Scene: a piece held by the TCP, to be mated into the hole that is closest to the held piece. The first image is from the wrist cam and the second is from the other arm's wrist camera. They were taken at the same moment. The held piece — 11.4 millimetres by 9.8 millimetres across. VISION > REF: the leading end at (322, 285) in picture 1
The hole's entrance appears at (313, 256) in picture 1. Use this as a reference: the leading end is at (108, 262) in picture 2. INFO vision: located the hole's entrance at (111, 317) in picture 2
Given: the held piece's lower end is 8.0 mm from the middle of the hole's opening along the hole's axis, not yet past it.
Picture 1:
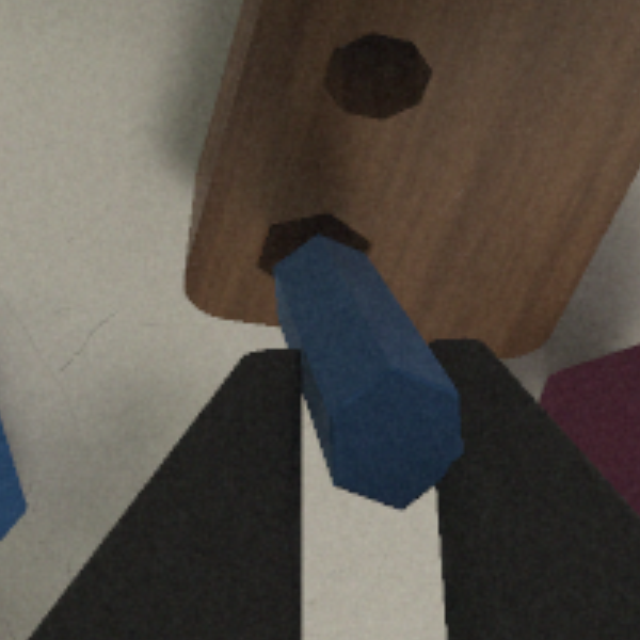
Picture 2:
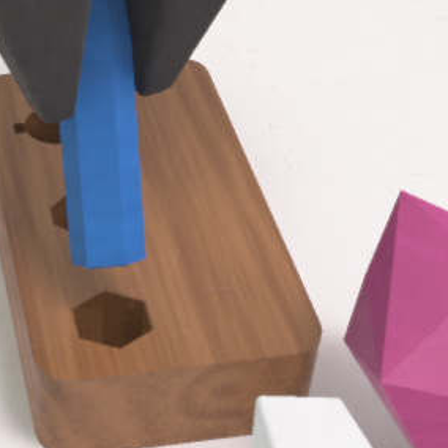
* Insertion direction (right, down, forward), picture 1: [-0.10, -0.59, 0.80]
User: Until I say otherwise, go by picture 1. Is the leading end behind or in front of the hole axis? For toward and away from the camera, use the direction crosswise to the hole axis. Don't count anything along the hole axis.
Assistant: In front
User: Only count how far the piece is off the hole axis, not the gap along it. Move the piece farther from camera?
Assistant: Yes
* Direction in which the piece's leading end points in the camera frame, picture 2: [0.09, 0.95, 0.29]
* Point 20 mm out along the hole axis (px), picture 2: (115, 215)
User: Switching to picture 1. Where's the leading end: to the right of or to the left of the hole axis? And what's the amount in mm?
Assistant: Right, 0.9 mm
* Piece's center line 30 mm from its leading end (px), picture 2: (93, 56)
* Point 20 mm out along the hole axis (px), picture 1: (312, 400)
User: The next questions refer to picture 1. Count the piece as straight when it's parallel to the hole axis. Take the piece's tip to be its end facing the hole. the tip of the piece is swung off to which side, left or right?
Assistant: left
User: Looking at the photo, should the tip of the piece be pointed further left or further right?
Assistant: It should be pointed further right.
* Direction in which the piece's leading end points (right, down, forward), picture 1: [-0.25, -0.10, 0.96]
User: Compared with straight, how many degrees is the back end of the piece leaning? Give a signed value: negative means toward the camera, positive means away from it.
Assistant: -31°
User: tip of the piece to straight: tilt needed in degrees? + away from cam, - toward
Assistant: -31°
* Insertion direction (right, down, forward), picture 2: [0.01, 0.67, 0.75]
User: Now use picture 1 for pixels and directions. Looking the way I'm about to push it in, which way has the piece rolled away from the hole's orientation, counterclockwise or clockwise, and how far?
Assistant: Counterclockwise, 17°.
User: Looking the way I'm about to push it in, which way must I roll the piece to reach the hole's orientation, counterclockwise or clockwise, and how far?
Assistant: Clockwise, 17°.
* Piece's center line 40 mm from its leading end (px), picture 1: (392, 430)
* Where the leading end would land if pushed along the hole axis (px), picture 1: (321, 232)
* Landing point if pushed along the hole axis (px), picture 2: (107, 301)
